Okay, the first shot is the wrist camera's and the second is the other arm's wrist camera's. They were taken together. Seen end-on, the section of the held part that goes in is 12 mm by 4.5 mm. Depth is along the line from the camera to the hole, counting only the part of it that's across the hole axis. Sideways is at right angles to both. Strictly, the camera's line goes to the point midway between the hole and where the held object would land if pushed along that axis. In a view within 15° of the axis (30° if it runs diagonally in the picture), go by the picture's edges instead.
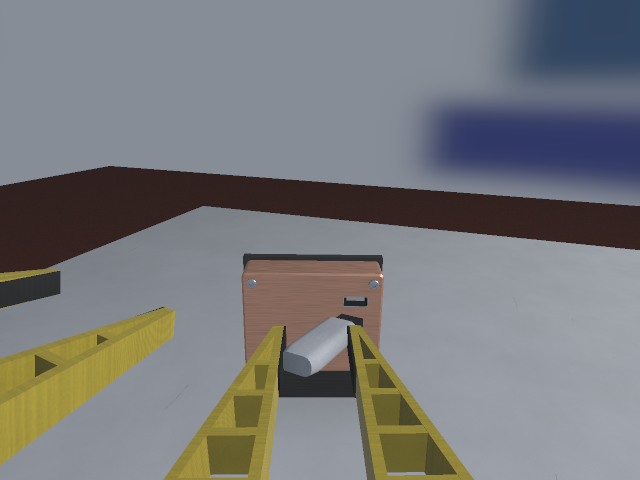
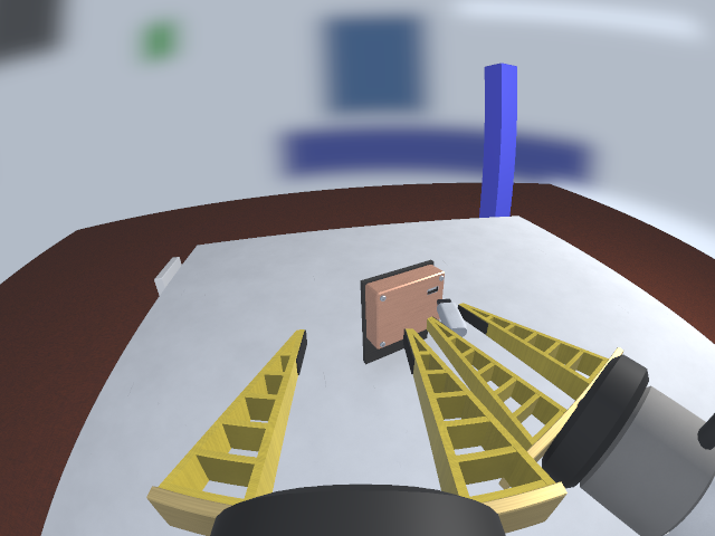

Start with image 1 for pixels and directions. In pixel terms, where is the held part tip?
x=352, y=320
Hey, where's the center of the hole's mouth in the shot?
x=355, y=301
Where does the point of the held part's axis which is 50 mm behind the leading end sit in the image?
x=298, y=361
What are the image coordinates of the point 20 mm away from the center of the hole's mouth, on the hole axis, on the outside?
x=359, y=320
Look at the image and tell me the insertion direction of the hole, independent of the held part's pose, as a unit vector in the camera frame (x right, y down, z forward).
[-0.01, -0.31, 0.95]
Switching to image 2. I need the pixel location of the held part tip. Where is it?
x=443, y=301
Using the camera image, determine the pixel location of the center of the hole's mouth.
x=432, y=290
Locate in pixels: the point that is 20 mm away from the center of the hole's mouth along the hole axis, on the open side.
x=447, y=300
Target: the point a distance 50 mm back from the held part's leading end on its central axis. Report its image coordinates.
x=457, y=331
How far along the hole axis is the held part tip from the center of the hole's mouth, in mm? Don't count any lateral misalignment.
19 mm
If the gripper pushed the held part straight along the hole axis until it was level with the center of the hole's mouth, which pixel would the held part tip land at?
x=429, y=292
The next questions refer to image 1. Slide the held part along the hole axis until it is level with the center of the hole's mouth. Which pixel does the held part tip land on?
x=349, y=302
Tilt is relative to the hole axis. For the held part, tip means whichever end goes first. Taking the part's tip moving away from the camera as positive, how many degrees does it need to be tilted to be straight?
-12.8°
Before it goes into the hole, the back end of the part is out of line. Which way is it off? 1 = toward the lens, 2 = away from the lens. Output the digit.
1
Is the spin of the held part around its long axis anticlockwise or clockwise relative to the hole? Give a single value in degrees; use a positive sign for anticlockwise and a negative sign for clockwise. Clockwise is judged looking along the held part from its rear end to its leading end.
1.2
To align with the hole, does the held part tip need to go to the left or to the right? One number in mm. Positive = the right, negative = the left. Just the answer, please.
3
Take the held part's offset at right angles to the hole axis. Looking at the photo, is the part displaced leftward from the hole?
Yes
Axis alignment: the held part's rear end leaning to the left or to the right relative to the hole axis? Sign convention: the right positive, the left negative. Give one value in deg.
-28.1
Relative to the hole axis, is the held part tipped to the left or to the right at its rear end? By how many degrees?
left, 28.1°
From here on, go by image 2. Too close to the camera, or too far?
Too close.
